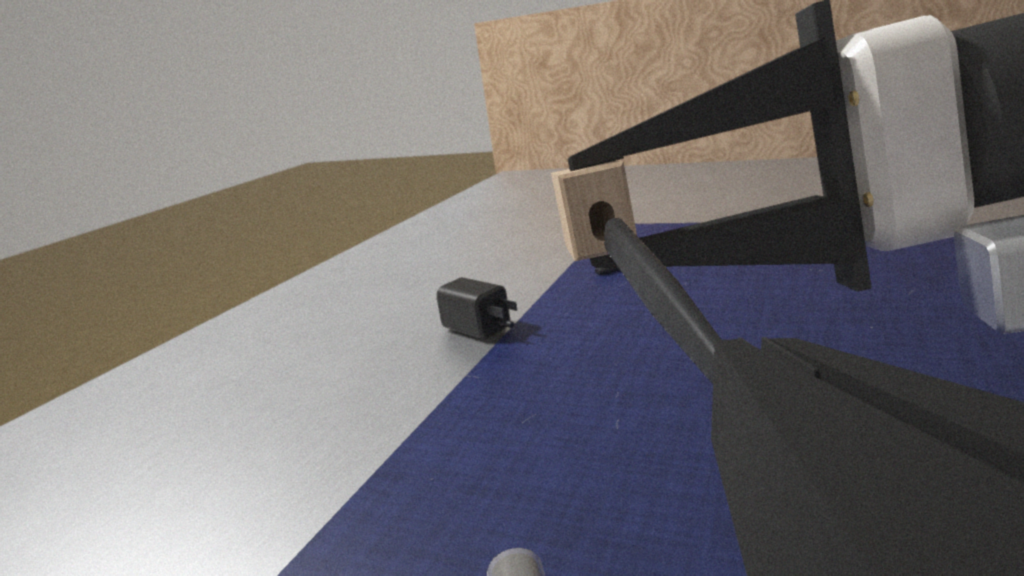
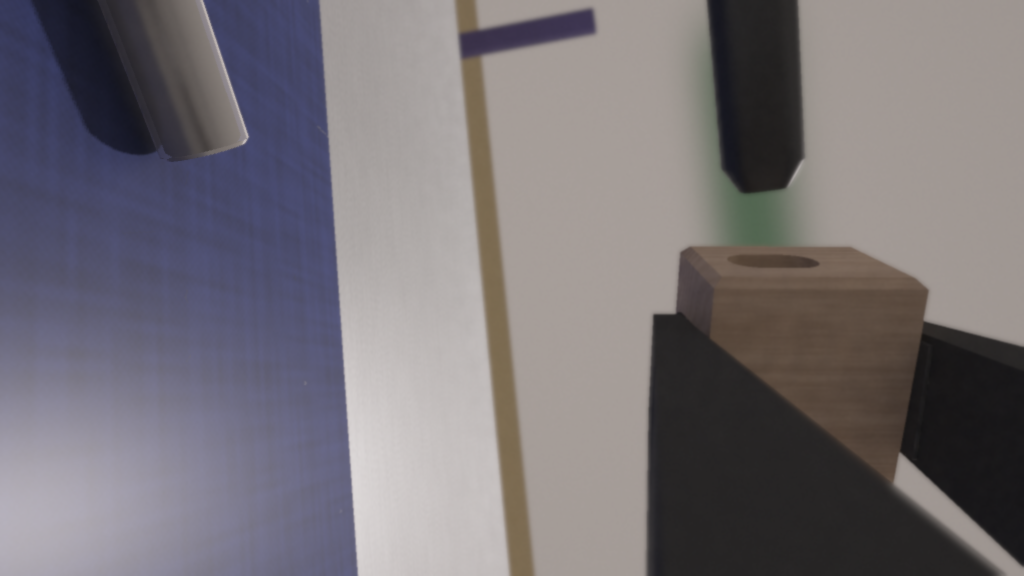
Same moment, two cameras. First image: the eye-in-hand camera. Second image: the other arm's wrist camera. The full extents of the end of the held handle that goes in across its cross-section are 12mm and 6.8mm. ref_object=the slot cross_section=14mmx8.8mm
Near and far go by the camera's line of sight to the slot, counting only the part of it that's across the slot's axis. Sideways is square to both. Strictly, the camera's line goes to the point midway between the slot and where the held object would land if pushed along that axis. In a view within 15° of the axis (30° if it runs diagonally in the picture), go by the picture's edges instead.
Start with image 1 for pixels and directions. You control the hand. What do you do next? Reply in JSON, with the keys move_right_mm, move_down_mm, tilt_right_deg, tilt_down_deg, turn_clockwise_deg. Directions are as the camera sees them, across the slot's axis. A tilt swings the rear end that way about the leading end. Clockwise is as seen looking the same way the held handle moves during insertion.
{"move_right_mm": -1.6, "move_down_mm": -2.6, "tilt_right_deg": -5, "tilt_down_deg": -10, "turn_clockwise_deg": -11}
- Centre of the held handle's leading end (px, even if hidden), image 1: (612, 232)
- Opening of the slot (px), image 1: (602, 221)
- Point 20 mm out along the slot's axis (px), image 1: (611, 227)
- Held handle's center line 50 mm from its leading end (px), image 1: (654, 285)
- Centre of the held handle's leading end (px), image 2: (763, 188)
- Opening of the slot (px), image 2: (772, 261)
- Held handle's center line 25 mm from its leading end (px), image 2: (752, 14)
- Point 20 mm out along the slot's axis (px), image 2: (787, 131)
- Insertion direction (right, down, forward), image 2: [0.00, 0.96, 0.28]
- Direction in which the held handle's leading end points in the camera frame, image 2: [0.18, 0.93, 0.32]
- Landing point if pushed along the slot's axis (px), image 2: (756, 262)
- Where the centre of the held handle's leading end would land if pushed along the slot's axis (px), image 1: (607, 228)
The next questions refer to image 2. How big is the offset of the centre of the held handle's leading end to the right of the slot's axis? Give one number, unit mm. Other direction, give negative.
-2.4
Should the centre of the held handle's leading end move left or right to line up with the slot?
Right
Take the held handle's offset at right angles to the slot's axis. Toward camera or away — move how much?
2.0 mm away from the camera.
